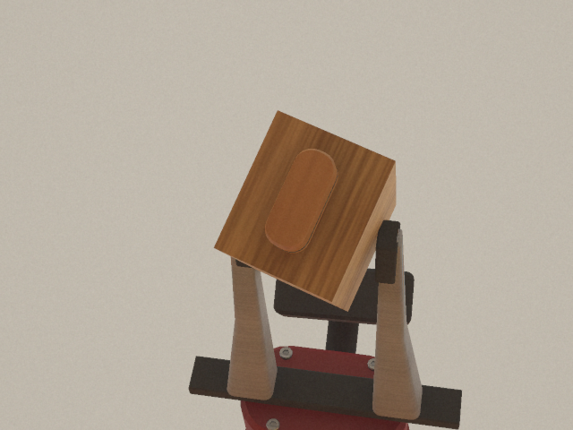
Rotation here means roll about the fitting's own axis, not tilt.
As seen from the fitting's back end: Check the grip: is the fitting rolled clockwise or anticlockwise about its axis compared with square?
anticlockwise

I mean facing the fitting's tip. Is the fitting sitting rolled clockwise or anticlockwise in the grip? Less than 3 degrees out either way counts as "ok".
clockwise

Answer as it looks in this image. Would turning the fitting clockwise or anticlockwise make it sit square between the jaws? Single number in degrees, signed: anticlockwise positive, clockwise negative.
18

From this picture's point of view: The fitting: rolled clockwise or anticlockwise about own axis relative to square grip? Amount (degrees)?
clockwise, 18 degrees
